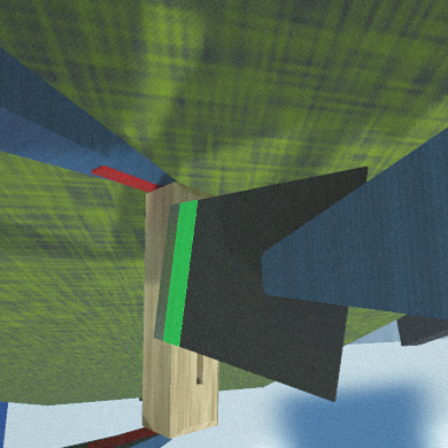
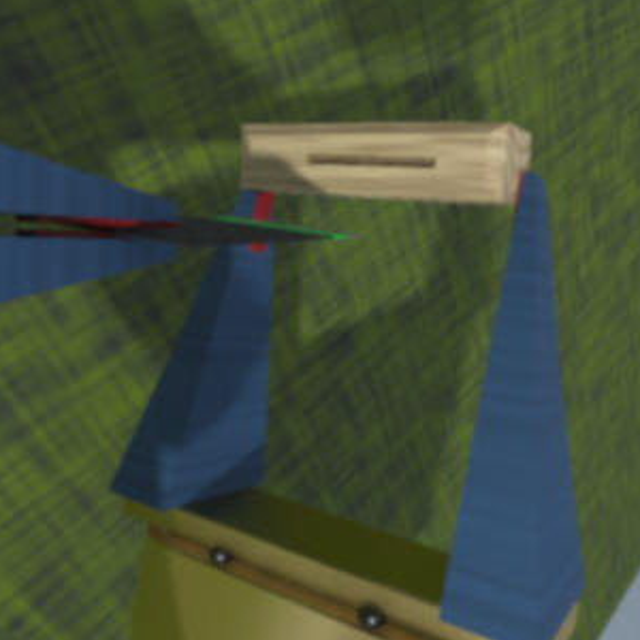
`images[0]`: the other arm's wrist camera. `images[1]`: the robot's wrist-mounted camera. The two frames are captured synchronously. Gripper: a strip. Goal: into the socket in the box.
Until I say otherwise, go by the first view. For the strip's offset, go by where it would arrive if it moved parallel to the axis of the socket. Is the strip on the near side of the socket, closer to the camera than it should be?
Yes

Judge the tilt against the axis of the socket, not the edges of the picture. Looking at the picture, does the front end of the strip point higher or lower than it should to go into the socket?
higher

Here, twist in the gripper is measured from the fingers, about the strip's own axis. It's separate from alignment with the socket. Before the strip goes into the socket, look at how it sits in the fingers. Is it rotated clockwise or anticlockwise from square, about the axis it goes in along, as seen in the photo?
It's rotated clockwise from square.

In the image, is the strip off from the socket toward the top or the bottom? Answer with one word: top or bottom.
top

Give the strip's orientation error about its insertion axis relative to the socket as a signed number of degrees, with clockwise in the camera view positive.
3.4°

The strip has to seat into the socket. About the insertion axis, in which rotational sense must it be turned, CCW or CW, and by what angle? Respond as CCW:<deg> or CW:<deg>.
CCW:3.4

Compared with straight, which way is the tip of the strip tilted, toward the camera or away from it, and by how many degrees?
Away from the camera, 2.8°
